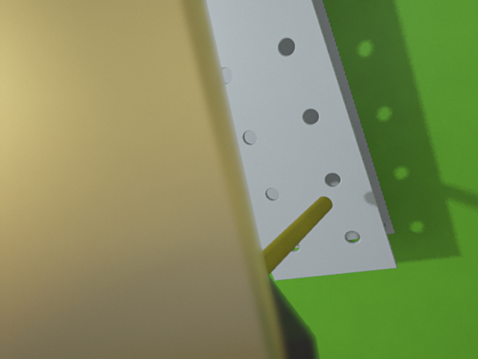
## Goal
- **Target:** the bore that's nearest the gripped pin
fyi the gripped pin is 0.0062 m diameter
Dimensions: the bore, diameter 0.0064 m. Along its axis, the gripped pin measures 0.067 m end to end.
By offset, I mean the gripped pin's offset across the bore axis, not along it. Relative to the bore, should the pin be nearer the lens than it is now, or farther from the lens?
Nearer
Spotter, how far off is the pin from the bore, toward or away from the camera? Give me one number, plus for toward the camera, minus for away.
-3 mm
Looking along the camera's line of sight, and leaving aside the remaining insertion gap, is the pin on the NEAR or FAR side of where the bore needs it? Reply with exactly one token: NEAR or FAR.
FAR
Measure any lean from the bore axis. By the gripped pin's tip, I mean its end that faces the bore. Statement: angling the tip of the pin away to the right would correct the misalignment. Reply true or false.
false
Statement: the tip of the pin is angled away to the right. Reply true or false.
true
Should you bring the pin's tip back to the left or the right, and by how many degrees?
The left, 14.5°
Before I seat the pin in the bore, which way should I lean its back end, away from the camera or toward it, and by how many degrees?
Toward the camera, by 3.2 degrees.
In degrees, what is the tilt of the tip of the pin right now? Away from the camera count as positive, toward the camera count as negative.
-3.2°
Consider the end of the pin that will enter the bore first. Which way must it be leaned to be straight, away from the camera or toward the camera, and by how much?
Away from the camera, 3.2°
